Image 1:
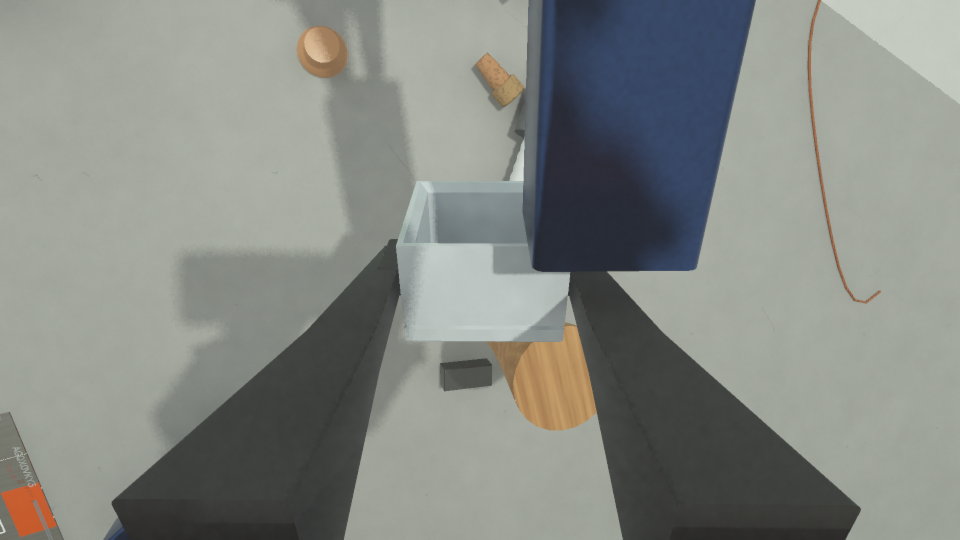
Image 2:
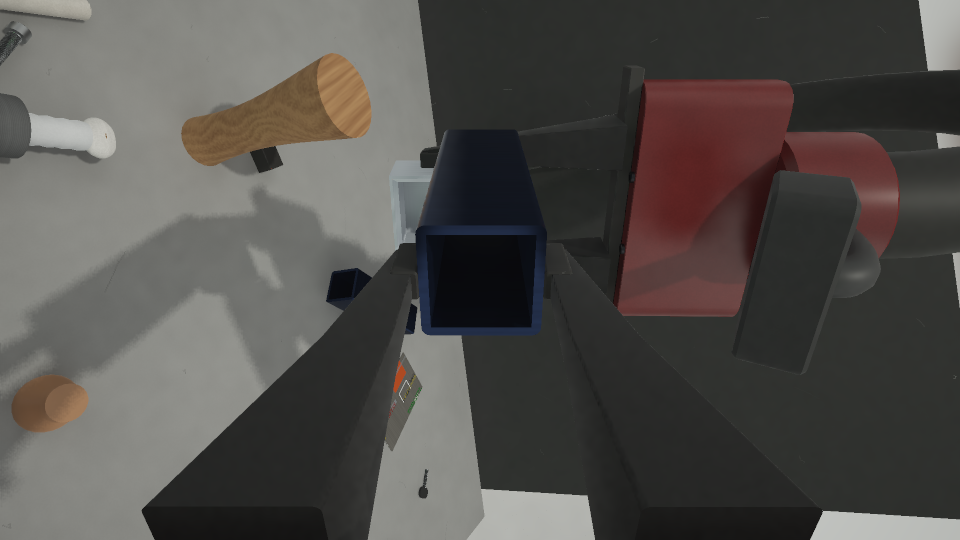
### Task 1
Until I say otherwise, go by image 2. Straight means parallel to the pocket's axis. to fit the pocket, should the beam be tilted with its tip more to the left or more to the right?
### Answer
left

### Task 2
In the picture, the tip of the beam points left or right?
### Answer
right

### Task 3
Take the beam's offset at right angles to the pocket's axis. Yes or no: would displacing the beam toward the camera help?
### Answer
No

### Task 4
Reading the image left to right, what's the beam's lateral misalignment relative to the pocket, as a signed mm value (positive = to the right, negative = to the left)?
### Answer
+19 mm
